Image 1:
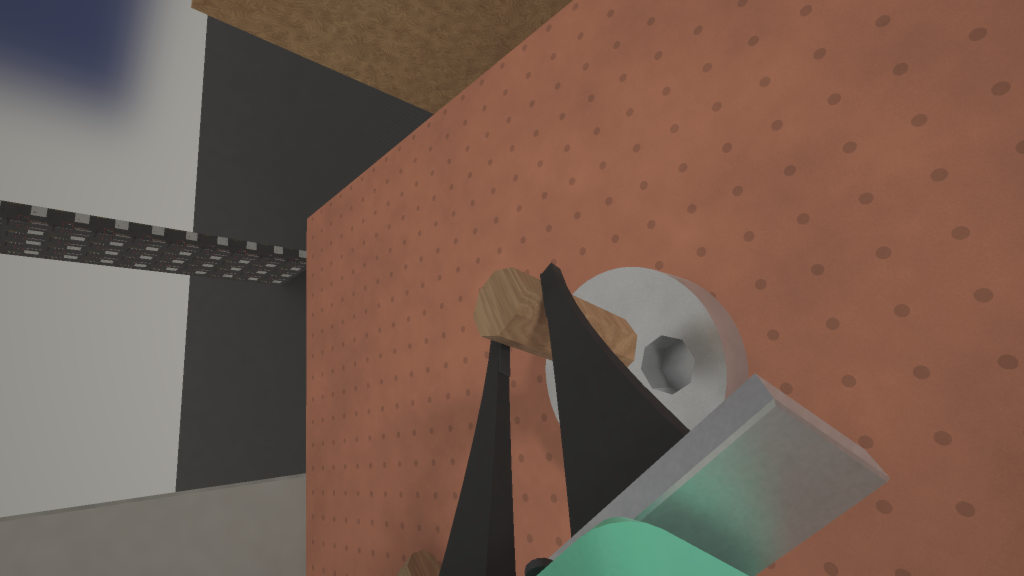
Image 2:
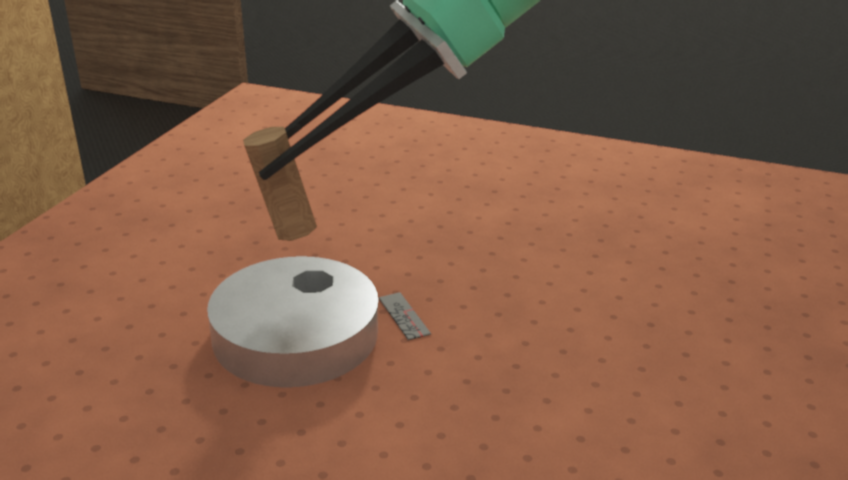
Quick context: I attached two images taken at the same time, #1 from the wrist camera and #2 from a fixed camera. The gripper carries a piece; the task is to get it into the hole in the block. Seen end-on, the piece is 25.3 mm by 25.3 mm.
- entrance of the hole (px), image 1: (666, 364)
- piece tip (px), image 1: (611, 348)
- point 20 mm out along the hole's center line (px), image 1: (645, 364)
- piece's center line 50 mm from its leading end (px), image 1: (526, 313)
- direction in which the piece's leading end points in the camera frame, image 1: [0.75, 0.32, 0.57]
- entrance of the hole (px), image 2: (313, 281)
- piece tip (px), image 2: (296, 229)
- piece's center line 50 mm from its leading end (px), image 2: (272, 158)
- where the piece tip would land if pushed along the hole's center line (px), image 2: (300, 281)
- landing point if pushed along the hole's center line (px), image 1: (657, 350)
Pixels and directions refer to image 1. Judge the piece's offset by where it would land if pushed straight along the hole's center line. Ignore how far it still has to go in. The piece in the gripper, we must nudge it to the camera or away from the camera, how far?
To the camera, 5 mm.
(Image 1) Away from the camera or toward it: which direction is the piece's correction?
Toward the camera.
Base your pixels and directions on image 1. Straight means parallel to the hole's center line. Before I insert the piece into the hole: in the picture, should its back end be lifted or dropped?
Dropped
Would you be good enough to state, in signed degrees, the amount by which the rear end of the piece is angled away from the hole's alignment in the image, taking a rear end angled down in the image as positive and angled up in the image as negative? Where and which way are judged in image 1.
-13°
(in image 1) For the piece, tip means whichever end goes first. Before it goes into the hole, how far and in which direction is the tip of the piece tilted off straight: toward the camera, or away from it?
6° toward the camera
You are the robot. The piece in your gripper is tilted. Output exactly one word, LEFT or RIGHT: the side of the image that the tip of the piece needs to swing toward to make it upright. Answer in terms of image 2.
LEFT
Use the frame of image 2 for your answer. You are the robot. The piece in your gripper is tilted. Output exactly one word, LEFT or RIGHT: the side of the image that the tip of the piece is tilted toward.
RIGHT
